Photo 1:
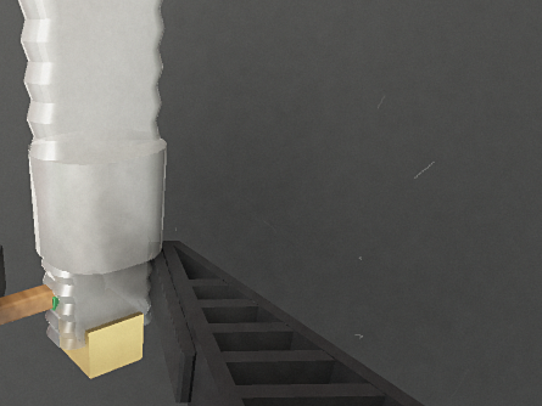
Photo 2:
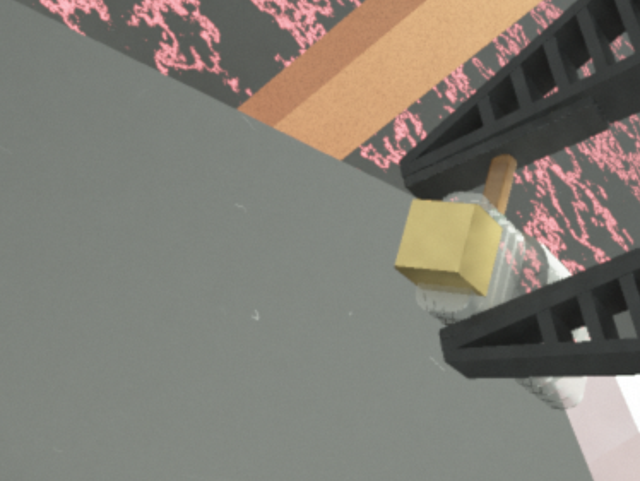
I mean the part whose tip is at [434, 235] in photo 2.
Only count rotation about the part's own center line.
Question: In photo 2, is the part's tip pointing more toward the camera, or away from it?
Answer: toward

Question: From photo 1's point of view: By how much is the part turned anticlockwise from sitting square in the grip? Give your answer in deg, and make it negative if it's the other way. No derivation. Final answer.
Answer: 29

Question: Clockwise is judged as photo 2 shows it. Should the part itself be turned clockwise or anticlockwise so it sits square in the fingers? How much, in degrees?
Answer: 29° anticlockwise
